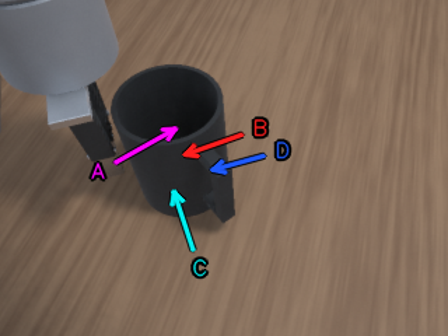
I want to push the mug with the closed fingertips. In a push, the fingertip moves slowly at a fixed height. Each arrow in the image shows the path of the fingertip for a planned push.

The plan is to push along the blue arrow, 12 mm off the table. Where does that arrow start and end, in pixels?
From [263, 155] to [212, 169]

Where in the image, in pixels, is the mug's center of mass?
[183, 154]

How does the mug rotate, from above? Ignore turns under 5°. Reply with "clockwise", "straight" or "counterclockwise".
straight
